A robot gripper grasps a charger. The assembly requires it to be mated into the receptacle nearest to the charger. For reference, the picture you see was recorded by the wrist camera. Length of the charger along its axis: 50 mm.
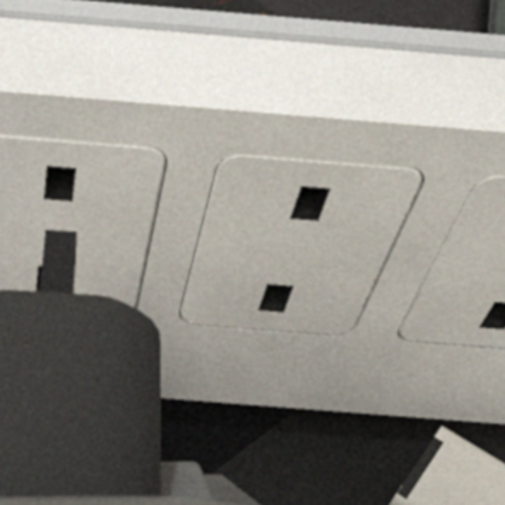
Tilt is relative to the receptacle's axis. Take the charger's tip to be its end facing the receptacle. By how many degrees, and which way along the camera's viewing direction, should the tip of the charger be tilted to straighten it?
4° away from the camera

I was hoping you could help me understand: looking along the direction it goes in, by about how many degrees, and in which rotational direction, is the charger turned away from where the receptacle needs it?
4° counterclockwise

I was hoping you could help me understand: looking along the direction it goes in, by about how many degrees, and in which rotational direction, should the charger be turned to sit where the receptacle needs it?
4° clockwise

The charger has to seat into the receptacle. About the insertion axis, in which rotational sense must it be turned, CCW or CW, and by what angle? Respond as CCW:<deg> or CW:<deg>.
CW:4

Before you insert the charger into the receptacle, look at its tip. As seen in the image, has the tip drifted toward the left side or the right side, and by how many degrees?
The right side, 2 degrees

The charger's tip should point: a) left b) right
a

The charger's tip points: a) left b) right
b

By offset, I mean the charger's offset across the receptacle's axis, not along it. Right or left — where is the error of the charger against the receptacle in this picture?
Right

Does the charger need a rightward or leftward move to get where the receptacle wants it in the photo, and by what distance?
Leftward, 1.3 mm

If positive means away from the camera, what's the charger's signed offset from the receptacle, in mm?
-11.4 mm

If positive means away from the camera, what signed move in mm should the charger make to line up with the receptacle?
+11.4 mm
